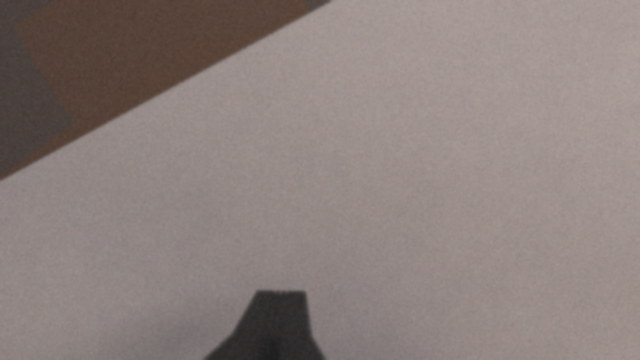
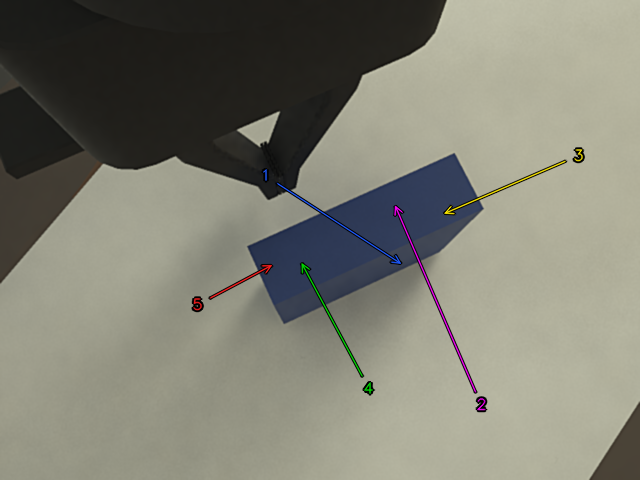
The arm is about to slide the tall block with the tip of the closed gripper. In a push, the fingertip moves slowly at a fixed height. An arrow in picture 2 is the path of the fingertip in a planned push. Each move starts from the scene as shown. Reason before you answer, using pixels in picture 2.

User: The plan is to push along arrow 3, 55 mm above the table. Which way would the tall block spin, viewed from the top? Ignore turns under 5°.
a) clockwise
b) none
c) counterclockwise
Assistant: Center of mass: [358, 249]
Path: [565, 161] to [445, 213]
Looking along the push, its line passes 3 mm left of the center of mass.
That leaves almost no lever to turn it.
Answer: b

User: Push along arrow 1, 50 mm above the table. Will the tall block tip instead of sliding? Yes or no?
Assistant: Center of mass: [358, 249]
Path: [277, 183] to [400, 263]
The push is 50 mm up, and the edge of the base is 10 mm past the center of mass.
Tipping takes table friction over about 0.2, and most tables have more.
Answer: Yes
